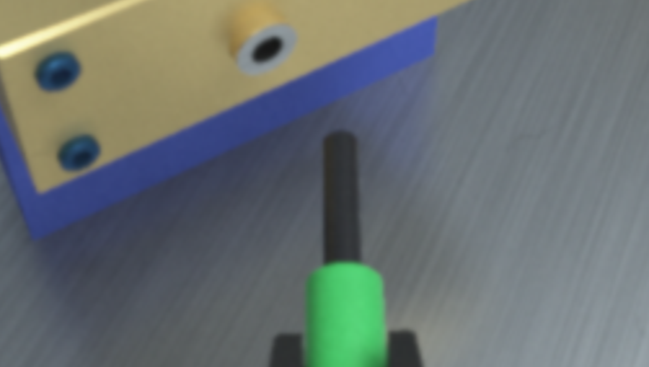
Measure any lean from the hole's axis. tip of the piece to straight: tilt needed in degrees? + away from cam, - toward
-13°

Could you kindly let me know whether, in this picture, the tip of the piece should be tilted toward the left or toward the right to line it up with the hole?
The tip should be tilted toward the left.

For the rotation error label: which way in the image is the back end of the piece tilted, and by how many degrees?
Left, 26°

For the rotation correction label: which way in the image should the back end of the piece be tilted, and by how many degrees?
Right, 26°

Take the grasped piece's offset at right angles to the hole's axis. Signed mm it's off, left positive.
-1.3 mm

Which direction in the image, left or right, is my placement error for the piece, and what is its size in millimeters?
Right, 1.3 mm

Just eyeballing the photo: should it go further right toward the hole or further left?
It should go further left.

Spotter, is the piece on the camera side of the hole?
No

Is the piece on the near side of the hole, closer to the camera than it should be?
No
